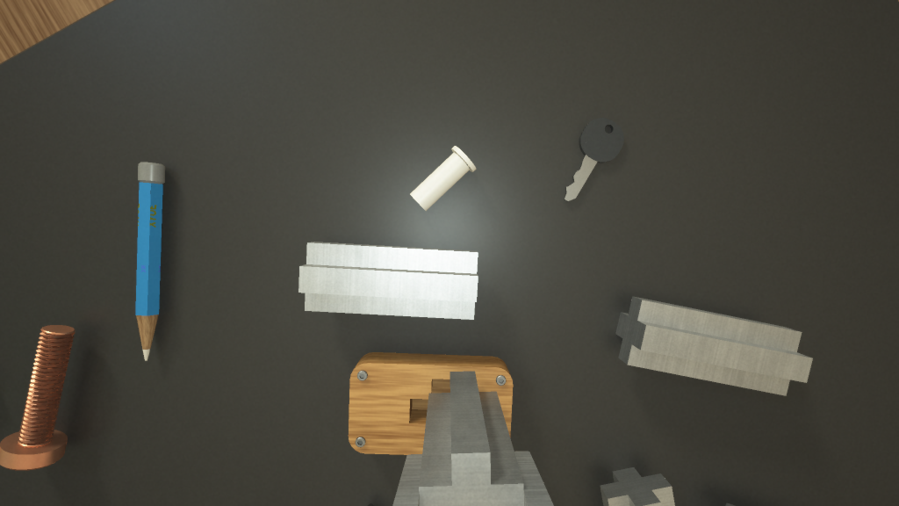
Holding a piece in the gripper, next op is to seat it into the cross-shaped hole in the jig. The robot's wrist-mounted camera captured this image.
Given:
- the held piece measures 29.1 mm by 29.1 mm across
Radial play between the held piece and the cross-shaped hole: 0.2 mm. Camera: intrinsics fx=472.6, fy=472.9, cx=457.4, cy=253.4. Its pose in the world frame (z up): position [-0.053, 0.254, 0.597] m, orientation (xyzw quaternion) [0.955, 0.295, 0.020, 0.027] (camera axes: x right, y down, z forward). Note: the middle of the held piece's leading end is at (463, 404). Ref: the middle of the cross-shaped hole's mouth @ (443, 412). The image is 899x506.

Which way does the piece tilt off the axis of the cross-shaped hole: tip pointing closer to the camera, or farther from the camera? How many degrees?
0 degrees
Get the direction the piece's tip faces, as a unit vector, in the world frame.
[0.00, 0.00, -1.00]
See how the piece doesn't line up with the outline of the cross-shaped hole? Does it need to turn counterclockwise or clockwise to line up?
clockwise
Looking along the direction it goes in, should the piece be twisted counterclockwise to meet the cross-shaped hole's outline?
No.
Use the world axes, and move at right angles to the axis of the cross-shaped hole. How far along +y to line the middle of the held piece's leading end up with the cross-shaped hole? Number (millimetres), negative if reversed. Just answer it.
-9.1
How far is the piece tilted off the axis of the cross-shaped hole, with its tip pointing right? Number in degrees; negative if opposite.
0
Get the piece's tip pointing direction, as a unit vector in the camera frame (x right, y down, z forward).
[-0.02, -0.06, 1.00]
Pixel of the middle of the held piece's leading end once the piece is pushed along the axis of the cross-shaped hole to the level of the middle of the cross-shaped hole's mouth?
(462, 400)
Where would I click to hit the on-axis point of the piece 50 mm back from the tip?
(468, 463)
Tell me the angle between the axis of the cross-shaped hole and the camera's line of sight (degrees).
22 degrees
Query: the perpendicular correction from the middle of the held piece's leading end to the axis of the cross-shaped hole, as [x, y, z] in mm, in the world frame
[-4.2, -9.1, 0.0]
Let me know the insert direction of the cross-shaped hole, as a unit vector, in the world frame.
[0.00, 0.00, -1.00]
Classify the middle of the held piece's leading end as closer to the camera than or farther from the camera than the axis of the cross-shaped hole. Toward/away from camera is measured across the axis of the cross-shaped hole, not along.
Closer
